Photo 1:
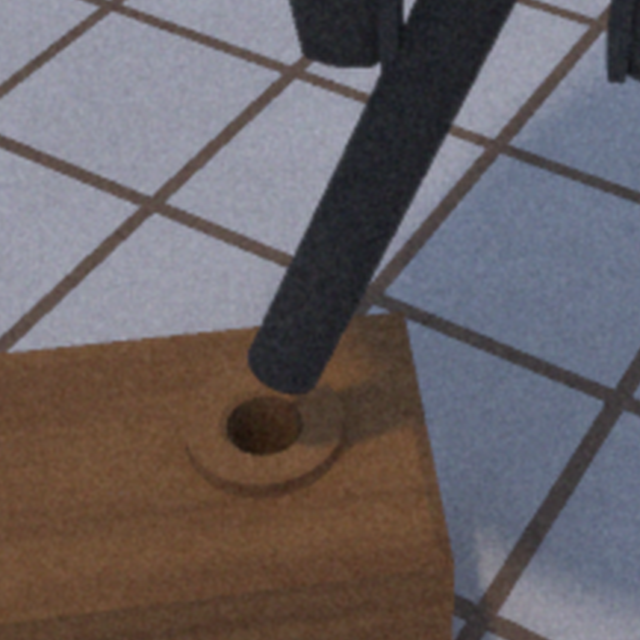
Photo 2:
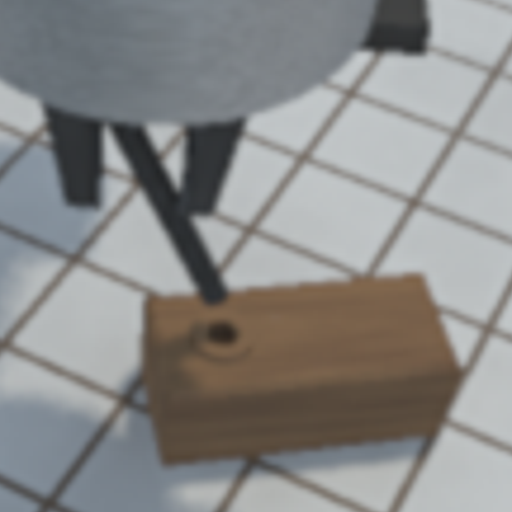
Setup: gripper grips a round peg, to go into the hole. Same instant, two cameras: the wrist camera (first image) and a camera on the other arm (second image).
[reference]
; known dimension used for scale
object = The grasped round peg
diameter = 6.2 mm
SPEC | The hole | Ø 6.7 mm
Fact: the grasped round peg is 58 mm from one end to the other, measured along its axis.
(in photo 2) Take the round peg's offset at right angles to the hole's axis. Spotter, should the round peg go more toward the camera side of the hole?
Yes
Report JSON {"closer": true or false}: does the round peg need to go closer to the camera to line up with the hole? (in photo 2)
{"closer": true}
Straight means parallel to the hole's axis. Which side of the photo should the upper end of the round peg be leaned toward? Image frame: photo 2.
The right.
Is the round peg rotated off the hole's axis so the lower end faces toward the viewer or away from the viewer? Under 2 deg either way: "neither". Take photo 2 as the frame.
away
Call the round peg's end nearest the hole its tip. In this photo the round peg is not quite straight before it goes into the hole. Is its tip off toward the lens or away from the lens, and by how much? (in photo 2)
Away from the lens, 8°
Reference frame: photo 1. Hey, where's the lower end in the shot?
[283, 366]
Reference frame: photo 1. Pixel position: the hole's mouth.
[264, 420]
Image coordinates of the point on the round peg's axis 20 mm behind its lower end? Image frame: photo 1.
[376, 179]
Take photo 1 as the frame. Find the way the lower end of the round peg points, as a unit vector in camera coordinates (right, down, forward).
[-0.39, 0.74, 0.55]
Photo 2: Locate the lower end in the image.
[215, 294]
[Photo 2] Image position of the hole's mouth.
[222, 332]
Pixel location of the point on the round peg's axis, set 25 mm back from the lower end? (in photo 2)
[175, 220]
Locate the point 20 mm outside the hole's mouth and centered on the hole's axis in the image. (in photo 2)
[231, 266]
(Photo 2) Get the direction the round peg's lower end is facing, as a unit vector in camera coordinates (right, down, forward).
[0.30, 0.56, 0.77]
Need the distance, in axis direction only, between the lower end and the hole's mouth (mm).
9
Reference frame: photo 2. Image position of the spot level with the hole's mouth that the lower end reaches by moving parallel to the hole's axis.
[211, 324]
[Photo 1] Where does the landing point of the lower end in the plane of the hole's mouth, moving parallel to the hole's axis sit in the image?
[289, 441]
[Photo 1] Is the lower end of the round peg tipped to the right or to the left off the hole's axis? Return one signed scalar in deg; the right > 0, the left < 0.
-23
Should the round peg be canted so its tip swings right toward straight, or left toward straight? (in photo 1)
Right
